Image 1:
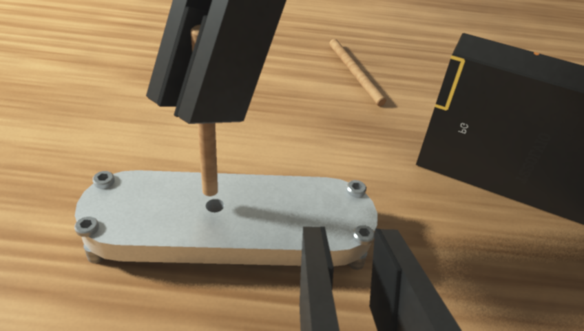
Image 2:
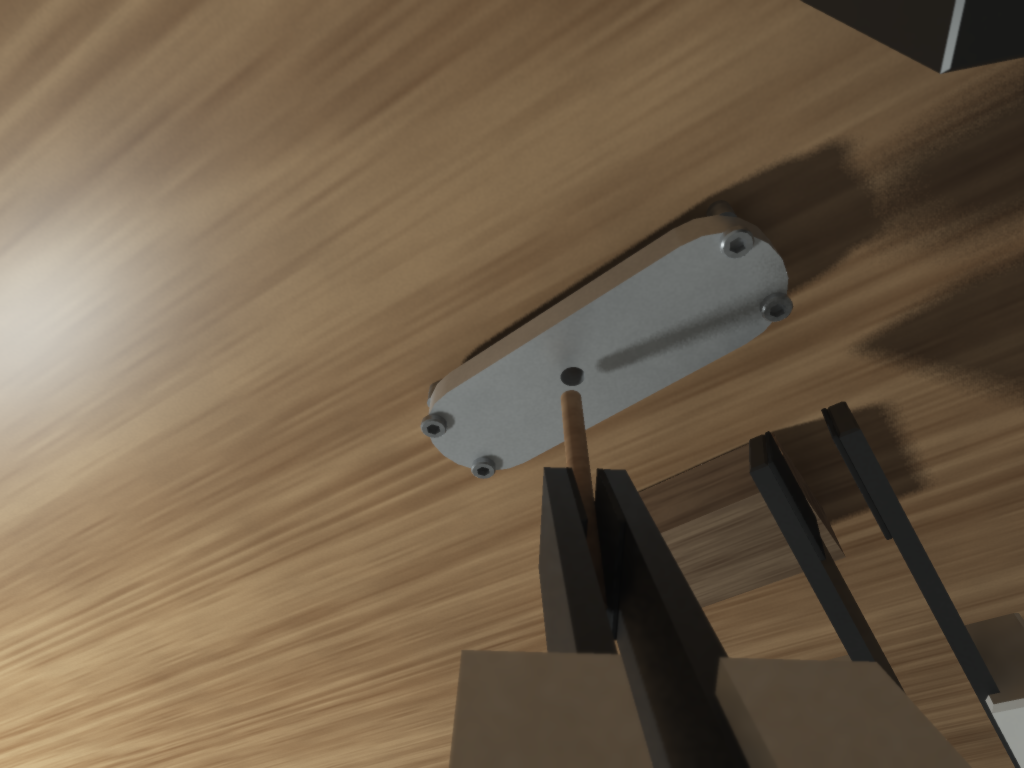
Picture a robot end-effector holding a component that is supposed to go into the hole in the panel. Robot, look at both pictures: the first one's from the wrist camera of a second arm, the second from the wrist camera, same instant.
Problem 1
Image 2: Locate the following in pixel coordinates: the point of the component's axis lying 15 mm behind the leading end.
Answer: [575, 444]

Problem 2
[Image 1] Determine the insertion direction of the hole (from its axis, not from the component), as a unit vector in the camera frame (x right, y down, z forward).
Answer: [-0.07, 0.73, 0.68]

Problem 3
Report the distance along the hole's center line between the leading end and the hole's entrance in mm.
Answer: 6.0 mm

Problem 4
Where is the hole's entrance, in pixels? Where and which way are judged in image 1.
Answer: [215, 205]

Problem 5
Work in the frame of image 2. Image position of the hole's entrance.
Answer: [572, 376]

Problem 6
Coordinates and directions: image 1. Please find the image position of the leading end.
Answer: [210, 191]

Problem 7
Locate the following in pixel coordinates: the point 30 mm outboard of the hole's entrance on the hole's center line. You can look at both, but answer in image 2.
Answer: [584, 475]

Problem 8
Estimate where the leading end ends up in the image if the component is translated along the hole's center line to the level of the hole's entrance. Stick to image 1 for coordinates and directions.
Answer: [211, 205]

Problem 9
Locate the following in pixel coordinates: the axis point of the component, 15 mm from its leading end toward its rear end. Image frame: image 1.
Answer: [208, 153]

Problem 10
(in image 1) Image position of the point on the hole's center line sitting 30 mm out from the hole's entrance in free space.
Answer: [211, 127]

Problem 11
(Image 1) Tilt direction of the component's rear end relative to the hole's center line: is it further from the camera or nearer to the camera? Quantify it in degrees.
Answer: 0.0°

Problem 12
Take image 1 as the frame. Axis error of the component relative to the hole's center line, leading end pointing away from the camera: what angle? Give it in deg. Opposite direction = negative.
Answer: 0.0

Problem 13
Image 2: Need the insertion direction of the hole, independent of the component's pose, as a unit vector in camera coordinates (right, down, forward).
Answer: [0.00, -0.64, 0.77]

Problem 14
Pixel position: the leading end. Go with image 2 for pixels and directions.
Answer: [570, 396]

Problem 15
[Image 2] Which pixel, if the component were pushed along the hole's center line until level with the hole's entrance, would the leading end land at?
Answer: [568, 379]
